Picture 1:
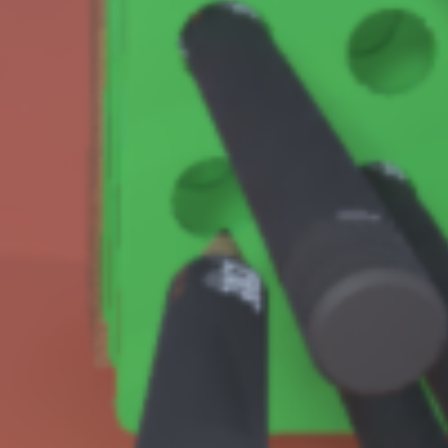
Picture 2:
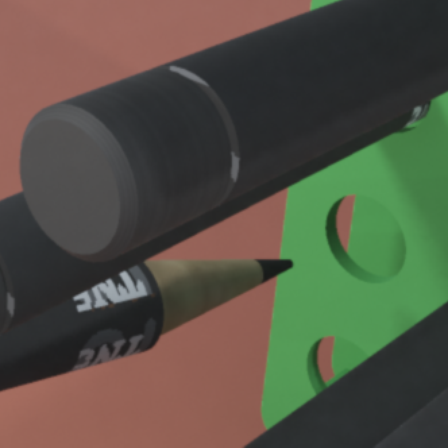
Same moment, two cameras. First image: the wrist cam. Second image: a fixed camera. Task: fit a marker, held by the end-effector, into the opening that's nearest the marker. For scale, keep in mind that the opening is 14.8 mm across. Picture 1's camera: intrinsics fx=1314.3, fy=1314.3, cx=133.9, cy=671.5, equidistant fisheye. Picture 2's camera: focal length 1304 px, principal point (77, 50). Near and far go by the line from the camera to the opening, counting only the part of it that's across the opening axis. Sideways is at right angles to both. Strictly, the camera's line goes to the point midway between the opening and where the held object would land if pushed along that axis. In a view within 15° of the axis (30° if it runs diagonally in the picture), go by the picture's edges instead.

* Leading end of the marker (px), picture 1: (225, 232)
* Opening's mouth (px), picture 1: (216, 199)
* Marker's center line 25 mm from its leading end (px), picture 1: (219, 288)
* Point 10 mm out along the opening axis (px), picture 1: (225, 223)
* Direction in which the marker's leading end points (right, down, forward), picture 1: [0.09, -0.60, 0.80]
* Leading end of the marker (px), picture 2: (290, 263)
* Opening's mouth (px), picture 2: (364, 239)
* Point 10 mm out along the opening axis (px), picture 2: (328, 260)
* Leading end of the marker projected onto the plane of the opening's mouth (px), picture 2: (359, 223)
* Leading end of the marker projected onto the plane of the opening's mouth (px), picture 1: (208, 186)
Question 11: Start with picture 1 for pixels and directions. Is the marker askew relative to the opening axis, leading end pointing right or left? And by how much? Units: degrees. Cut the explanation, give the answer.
7 degrees right
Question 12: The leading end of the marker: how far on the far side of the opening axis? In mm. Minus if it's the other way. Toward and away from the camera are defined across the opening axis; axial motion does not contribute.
-2.5
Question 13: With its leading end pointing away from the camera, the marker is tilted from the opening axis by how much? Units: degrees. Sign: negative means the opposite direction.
9
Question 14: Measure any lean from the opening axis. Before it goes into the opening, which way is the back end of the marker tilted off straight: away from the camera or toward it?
The back end is tilted 9° toward the camera.
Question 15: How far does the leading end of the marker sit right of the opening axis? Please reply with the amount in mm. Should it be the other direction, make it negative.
-0.5
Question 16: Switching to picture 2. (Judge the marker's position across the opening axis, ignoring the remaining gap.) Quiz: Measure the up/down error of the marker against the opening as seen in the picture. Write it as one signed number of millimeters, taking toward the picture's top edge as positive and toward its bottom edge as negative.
+2.5 mm
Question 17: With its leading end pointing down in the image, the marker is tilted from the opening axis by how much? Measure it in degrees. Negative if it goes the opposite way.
12
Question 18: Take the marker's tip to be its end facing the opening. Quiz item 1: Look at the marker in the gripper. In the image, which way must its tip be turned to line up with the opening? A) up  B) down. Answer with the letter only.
A
